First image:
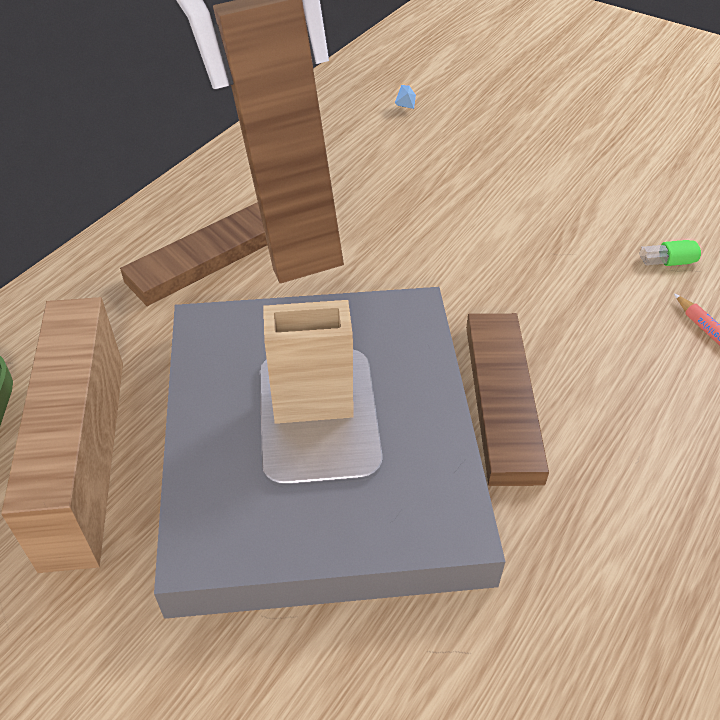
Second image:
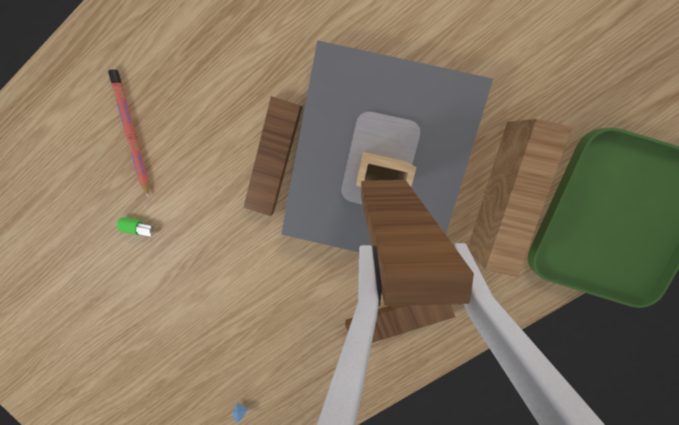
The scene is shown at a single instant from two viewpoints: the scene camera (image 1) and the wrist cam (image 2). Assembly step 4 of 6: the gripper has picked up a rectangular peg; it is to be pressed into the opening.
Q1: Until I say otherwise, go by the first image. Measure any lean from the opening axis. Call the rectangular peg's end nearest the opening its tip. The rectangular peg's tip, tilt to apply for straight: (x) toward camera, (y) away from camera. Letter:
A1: y
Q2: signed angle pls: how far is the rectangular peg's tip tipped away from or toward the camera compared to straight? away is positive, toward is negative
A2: -7°
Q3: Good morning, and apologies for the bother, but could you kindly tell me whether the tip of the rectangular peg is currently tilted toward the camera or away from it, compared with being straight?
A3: Toward
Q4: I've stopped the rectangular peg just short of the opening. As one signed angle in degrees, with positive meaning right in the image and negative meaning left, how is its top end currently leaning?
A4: -6°
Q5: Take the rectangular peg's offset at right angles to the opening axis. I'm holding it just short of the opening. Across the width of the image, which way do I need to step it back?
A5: To the left.
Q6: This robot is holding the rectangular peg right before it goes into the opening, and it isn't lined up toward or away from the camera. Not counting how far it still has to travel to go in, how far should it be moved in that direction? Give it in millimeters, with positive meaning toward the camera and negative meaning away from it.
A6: +6.1 mm
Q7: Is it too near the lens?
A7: No
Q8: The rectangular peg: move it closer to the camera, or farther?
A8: Closer
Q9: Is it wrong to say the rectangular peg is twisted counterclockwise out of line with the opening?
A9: No
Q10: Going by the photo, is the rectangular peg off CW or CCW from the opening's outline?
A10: It's off 13° CCW.
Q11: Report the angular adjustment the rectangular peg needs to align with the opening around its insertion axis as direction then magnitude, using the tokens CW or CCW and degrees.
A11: CW 13
